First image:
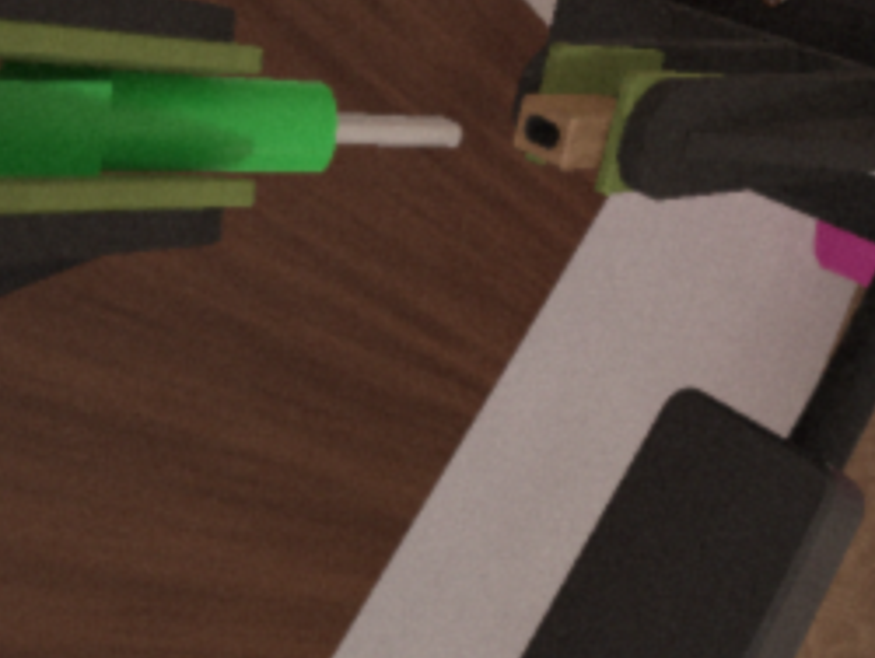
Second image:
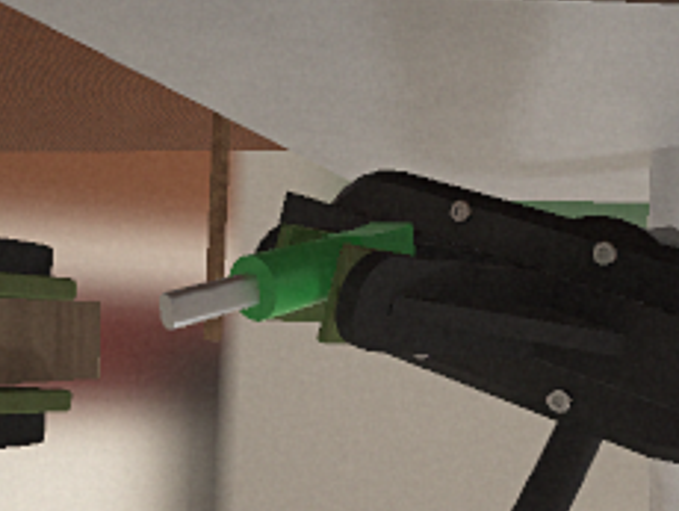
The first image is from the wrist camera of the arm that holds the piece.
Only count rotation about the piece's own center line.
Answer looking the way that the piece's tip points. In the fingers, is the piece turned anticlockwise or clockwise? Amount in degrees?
Clockwise, 14°
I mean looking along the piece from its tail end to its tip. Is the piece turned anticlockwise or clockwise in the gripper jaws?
Clockwise
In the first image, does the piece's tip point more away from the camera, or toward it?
Away
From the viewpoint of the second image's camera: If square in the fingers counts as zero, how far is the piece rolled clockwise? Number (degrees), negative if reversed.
-14
